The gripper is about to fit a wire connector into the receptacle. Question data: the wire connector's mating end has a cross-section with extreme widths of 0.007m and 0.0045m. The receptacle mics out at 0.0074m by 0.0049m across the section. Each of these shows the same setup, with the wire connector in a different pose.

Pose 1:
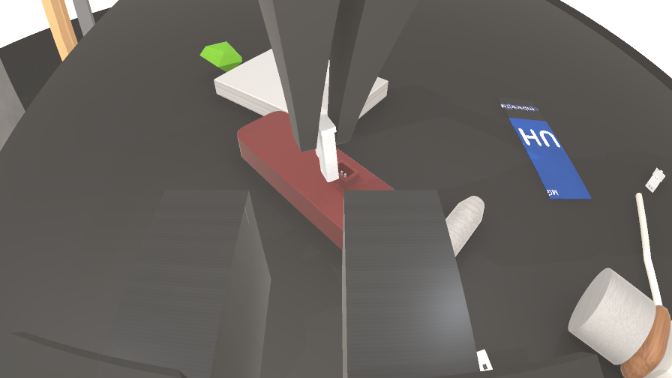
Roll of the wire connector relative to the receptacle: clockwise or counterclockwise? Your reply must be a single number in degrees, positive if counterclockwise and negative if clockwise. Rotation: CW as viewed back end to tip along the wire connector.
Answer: -19

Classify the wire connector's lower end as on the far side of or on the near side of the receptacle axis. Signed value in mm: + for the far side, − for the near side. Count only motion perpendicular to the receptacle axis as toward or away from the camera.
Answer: -7.6
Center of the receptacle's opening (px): [343, 170]
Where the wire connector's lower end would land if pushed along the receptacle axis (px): [329, 183]
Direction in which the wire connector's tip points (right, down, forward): [0.08, 0.68, 0.73]
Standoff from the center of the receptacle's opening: 4.6 mm

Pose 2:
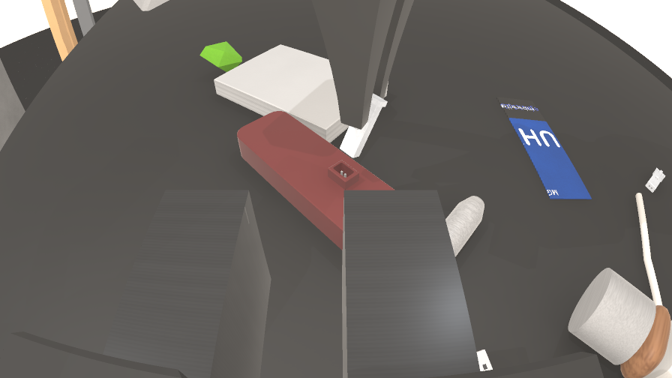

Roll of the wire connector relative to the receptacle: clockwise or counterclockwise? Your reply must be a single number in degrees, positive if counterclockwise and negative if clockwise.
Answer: 5

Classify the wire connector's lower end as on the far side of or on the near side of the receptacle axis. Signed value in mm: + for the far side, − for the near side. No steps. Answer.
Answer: 1.3
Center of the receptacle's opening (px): [343, 170]
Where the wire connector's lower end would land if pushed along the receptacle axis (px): [348, 167]
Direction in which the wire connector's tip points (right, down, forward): [-0.36, 0.79, 0.49]
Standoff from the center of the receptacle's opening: 7.9 mm

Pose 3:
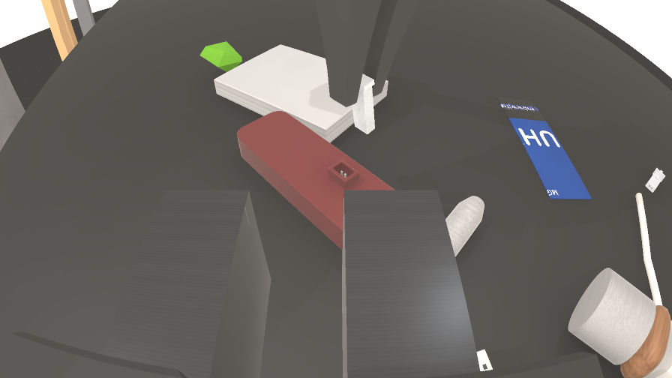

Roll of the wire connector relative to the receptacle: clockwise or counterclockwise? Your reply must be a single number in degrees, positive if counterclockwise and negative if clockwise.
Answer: 0

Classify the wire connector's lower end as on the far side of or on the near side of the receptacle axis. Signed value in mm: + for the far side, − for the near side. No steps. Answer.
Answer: 10.3
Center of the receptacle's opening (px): [343, 170]
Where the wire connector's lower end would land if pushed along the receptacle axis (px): [362, 153]
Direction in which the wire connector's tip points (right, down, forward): [0.13, 0.56, 0.82]
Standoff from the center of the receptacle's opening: 13.6 mm

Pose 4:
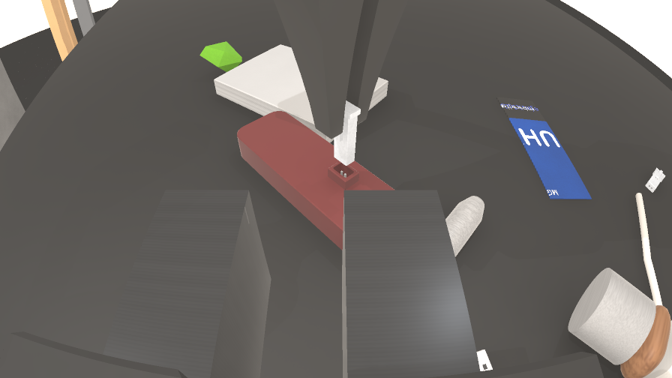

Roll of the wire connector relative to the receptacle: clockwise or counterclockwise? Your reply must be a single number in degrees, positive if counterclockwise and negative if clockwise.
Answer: 0

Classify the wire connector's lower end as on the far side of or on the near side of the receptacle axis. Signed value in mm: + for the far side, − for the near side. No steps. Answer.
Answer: 0.0
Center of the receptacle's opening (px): [343, 170]
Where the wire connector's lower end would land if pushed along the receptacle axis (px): [343, 170]
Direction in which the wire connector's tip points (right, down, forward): [-0.02, 0.68, 0.74]
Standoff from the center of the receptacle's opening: 5.7 mm

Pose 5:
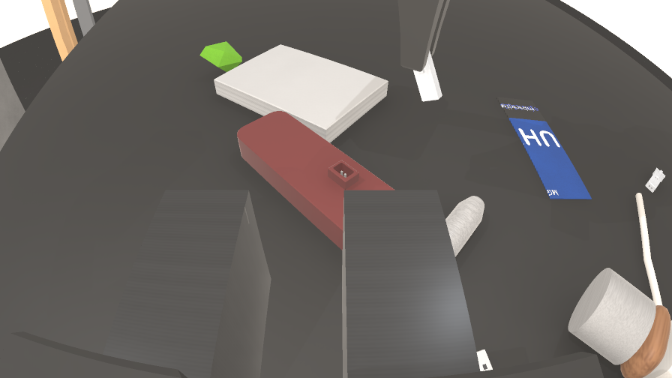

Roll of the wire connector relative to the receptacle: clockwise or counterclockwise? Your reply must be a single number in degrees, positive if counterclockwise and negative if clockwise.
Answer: 14

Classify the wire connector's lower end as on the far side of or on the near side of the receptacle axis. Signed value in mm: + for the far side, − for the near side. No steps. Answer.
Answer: 17.8
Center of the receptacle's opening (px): [343, 170]
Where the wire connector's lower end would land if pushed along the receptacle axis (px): [420, 152]
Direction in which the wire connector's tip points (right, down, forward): [0.33, 0.85, 0.40]
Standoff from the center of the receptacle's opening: 26.8 mm

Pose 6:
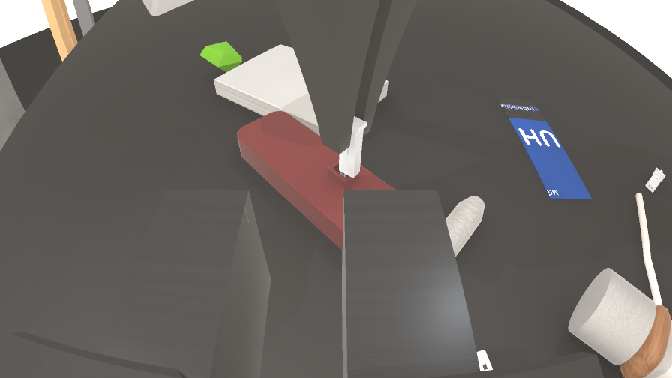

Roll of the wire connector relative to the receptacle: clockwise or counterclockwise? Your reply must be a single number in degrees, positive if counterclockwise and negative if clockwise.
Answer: 9

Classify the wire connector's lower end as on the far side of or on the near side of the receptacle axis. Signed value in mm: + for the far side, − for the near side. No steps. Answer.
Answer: -2.3
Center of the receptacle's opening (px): [343, 170]
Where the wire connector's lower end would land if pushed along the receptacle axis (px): [349, 174]
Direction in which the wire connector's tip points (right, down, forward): [-0.02, 0.68, 0.74]
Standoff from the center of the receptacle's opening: 1.6 mm

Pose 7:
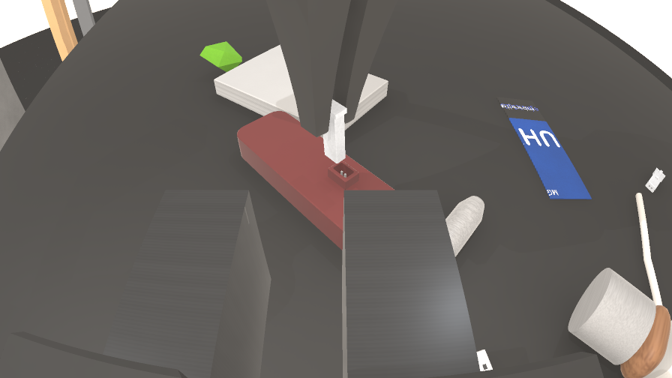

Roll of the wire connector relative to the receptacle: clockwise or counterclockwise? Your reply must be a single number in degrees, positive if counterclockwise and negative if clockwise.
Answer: 0

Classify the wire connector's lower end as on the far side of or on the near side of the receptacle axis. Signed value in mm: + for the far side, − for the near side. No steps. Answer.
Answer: -0.7
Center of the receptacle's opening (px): [343, 170]
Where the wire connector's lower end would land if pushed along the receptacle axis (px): [334, 170]
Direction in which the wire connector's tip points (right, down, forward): [0.04, 0.62, 0.78]
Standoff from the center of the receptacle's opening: 7.5 mm

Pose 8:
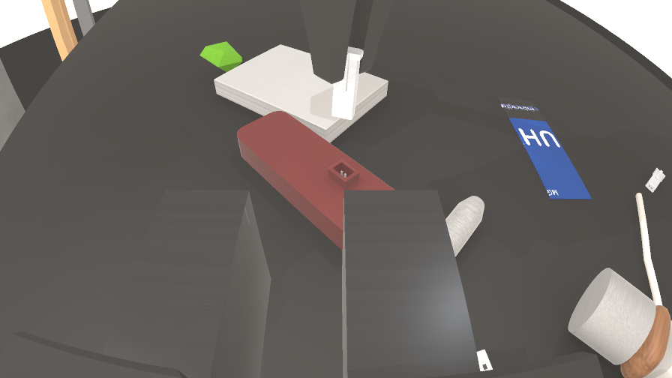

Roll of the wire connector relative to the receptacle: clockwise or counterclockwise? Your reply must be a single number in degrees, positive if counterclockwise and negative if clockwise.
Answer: 30

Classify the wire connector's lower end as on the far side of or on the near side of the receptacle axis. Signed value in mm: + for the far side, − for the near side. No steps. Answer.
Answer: -0.7
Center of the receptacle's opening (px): [343, 170]
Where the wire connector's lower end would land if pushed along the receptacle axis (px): [341, 171]
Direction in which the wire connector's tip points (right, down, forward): [-0.06, 0.71, 0.70]
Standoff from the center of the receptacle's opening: 26.4 mm
